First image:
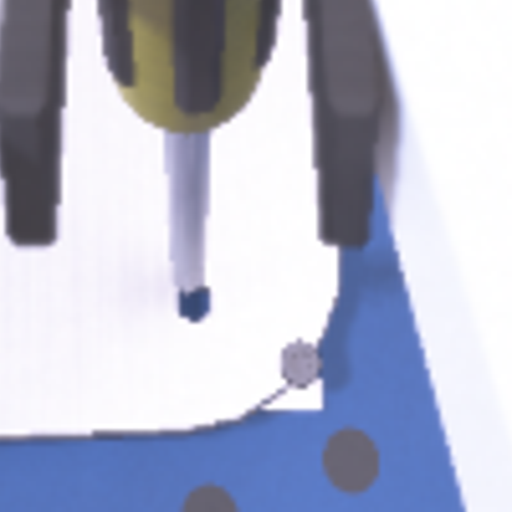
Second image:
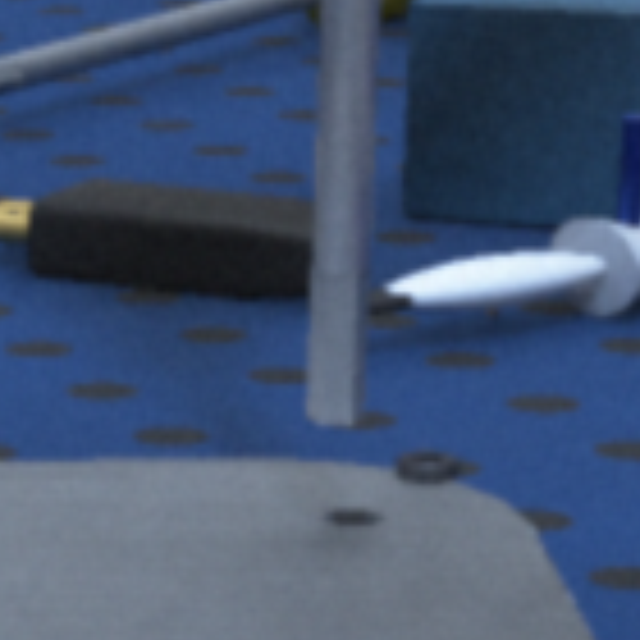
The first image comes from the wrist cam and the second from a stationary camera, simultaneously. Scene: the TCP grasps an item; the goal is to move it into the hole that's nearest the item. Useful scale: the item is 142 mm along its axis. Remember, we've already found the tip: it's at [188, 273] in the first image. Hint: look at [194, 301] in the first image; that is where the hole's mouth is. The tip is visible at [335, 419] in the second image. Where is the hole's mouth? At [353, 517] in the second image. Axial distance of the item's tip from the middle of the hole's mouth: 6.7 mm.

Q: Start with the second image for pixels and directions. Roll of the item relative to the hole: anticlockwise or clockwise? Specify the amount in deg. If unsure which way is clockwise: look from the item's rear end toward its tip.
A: Unclear from this view: somewhere between 16 degrees clockwise and 18 degrees anticlockwise. I'd look again from closer, or from another side.

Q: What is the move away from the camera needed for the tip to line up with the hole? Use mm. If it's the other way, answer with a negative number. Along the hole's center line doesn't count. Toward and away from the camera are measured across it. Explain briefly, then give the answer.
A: Tip at [335, 419], hole at [353, 517]
Gap along the axis ≈ 6.7 mm
Pushed straight in, it lands at [331, 520]
Its miss has a component of 2.8 px nearer to the camera
Scale that way ≈ 4.06 px/mm
Offset = 2.8 / 4.06 = 0.7 mm
=> +0.7
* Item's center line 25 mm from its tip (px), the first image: [187, 221]
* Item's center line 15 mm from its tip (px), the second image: [343, 189]
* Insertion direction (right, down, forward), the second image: [0.03, 0.93, 0.36]
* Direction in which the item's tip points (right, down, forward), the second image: [0.03, 0.93, 0.36]
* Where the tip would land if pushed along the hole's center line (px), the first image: [188, 286]
